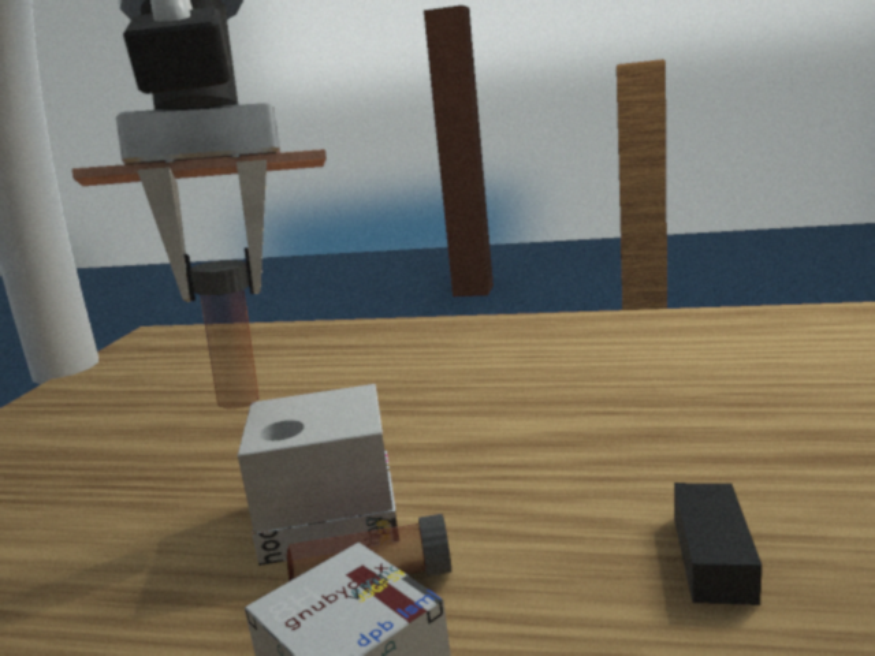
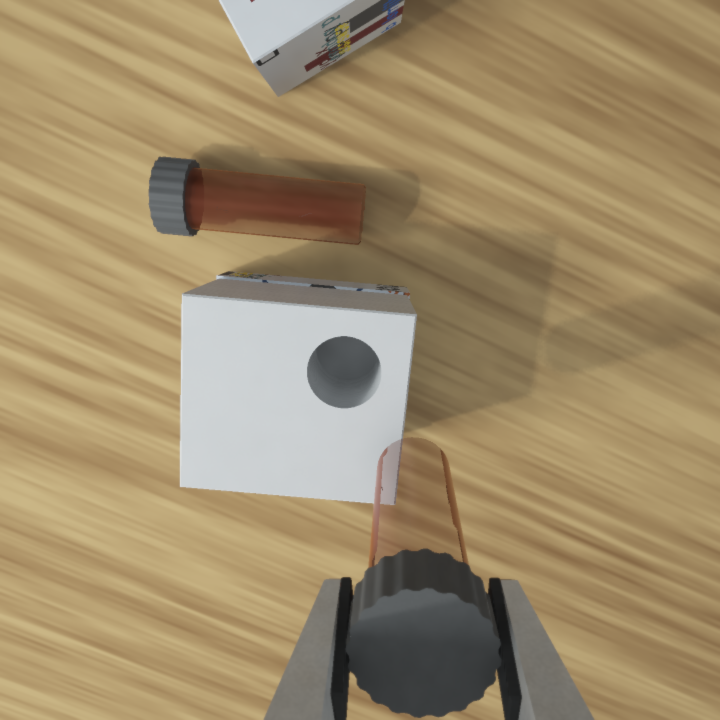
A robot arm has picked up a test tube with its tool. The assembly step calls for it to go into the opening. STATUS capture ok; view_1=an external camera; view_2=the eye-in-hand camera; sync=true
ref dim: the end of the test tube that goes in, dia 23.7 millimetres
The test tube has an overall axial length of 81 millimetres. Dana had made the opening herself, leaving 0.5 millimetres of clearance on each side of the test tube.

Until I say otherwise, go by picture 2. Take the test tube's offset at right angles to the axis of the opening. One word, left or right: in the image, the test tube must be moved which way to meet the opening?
left

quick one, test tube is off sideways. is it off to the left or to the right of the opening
to the right

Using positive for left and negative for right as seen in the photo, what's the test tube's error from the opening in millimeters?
-21.0 mm

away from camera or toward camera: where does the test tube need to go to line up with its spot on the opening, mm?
toward camera, 31.7 mm

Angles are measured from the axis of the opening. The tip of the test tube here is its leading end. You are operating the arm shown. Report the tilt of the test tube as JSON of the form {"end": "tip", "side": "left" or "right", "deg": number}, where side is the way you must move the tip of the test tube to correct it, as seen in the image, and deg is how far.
{"end": "tip", "side": "left", "deg": 3}

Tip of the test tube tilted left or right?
Right

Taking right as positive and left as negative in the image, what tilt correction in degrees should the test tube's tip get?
-3°
